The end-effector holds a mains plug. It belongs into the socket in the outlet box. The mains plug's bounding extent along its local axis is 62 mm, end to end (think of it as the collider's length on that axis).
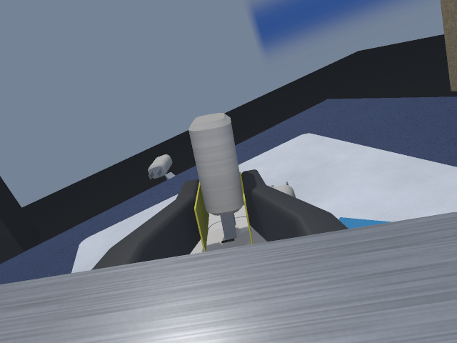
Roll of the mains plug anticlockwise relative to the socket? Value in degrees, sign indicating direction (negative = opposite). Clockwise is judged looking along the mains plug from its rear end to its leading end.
+4

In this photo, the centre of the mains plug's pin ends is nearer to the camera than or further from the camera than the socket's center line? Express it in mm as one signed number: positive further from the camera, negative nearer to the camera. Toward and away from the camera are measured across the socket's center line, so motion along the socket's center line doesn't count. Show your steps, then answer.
Leading end at (230, 231), socket at (228, 234)
Gap along the axis ≈ 2.0 mm
Pushed straight in, it lands at (231, 235)
Its miss has a component of 2.0 px nearer to the camera
Scale that way ≈ 0.98 px/mm
Offset = 2.0 / 0.98 = 2.0 mm
Answer: -2.0

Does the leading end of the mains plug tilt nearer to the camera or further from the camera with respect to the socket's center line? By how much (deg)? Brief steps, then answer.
If it were straight, the mains plug would be seen about 59° from end-on
It's seen about 60° from end-on
Its rear end leans 60 - 59 = 1° further from the camera, so its leading end points nearer to the camera
Answer: 1 degree nearer

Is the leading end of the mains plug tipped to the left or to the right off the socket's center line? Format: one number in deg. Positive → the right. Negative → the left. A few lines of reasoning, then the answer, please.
Leading end at (230, 231)
50 mm back along its center line: (213, 141)
If it were straight, that would be at (202, 144)
The difference has a component of 11.2 px to the right
At about 2.08 px/mm, that's 11.2 / 2.08 = 5.4 mm
Its rear end leans asin(5.4 / 50) = 6° that way, so its leading end points to the left
Answer: -6
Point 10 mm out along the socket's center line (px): (223, 218)
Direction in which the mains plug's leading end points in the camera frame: [0.17, 0.93, 0.33]
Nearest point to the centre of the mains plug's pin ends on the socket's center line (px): (227, 230)
